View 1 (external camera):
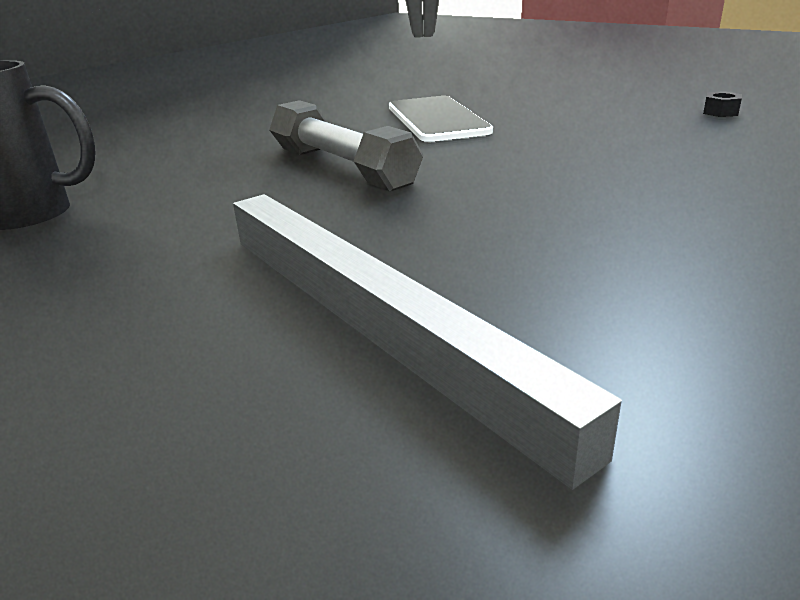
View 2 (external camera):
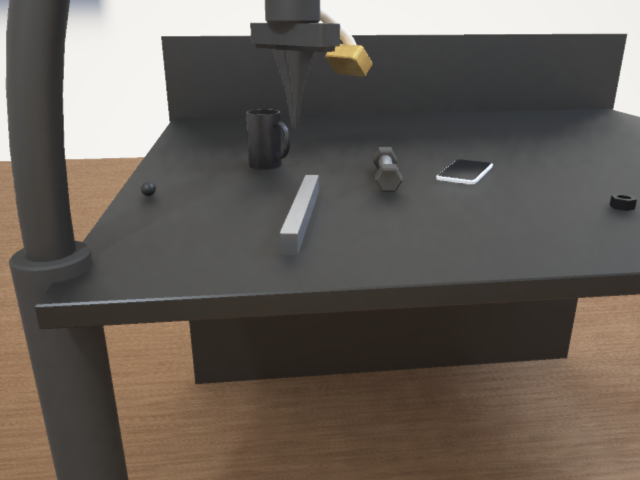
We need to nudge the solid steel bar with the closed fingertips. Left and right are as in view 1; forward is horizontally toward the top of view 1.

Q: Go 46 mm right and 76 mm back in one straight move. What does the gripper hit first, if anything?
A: Nothing
